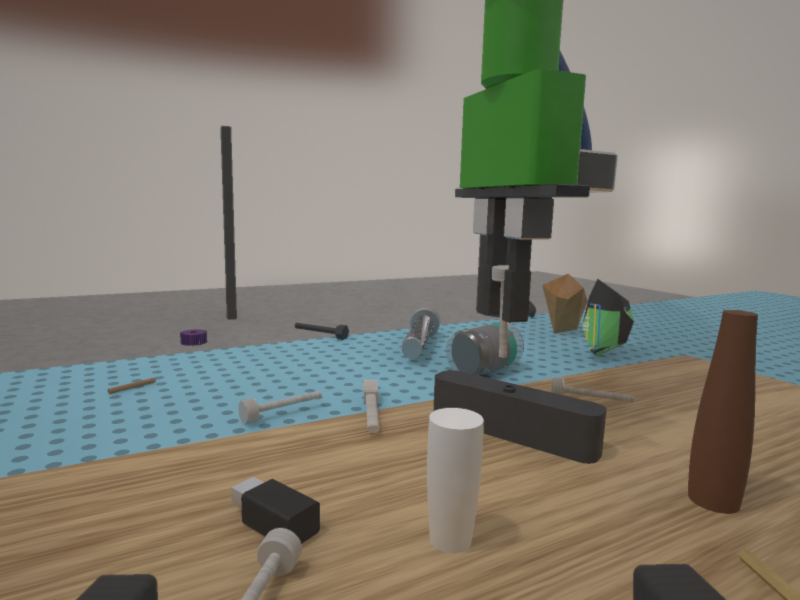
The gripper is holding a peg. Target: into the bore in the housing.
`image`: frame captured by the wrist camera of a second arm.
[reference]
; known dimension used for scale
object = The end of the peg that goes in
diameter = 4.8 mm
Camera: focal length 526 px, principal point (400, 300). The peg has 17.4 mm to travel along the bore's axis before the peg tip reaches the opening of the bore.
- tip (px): (502, 356)
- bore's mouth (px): (509, 386)
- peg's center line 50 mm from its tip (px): (505, 276)
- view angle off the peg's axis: 73 degrees
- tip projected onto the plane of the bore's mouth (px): (501, 383)
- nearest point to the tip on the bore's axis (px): (511, 359)

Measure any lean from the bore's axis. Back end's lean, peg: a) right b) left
b

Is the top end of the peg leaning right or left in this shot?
Left.

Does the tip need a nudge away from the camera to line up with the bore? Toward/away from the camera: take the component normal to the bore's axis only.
no

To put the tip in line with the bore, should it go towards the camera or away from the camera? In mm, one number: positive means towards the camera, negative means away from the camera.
+5.4
